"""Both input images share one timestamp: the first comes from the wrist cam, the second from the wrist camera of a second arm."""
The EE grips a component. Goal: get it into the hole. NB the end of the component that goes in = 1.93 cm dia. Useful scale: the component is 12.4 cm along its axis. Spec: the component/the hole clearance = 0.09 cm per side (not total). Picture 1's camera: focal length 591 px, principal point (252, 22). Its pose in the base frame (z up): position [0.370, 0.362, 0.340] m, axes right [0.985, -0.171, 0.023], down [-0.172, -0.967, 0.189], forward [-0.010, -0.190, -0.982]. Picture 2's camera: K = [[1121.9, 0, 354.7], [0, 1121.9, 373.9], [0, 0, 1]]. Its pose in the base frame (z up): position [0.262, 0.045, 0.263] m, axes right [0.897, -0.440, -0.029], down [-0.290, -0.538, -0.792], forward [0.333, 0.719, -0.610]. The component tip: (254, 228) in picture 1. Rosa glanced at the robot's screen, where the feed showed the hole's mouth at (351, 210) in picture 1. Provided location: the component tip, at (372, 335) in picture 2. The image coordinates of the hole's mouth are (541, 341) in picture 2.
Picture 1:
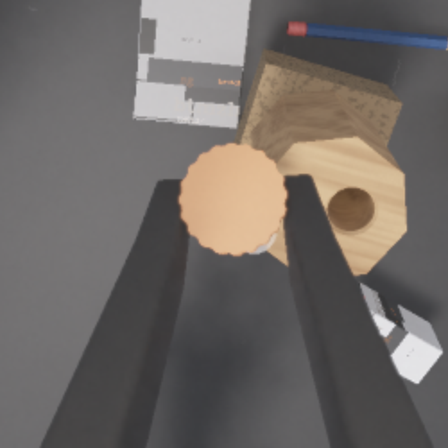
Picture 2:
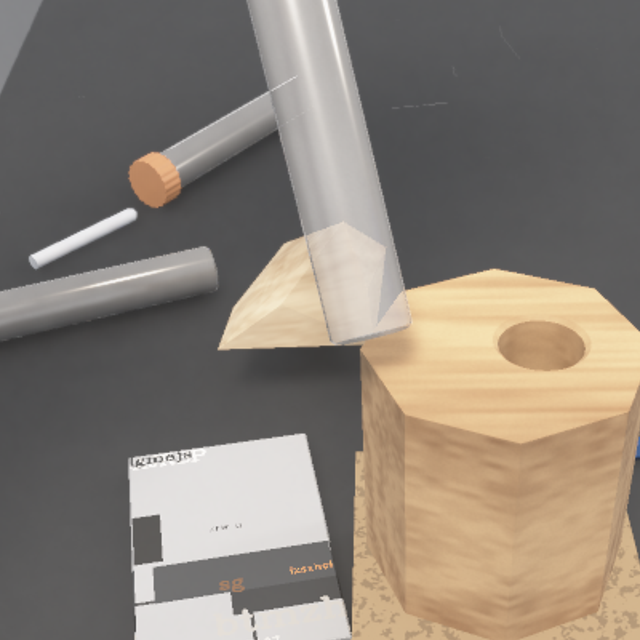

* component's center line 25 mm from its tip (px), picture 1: (251, 225)
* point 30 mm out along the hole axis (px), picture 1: (366, 249)
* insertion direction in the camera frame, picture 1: [-0.02, -0.19, 0.98]
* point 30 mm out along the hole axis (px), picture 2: (551, 234)
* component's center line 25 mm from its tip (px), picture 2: (346, 228)
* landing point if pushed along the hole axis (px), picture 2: (373, 378)
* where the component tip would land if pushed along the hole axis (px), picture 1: (253, 214)

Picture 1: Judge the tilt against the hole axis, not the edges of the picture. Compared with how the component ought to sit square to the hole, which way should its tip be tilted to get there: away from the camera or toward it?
Toward it

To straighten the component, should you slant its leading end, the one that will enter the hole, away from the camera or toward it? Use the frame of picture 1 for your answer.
toward

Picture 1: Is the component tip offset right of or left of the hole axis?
left

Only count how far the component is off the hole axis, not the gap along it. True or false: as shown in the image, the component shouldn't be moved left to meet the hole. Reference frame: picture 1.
True

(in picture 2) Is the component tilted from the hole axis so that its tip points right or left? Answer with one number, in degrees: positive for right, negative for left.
+15

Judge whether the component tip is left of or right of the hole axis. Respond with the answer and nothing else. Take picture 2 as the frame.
left

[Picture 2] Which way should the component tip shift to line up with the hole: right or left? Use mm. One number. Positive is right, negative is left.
+39.7

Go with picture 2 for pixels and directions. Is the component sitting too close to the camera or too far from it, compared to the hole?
Too close

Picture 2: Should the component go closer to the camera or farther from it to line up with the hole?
Farther
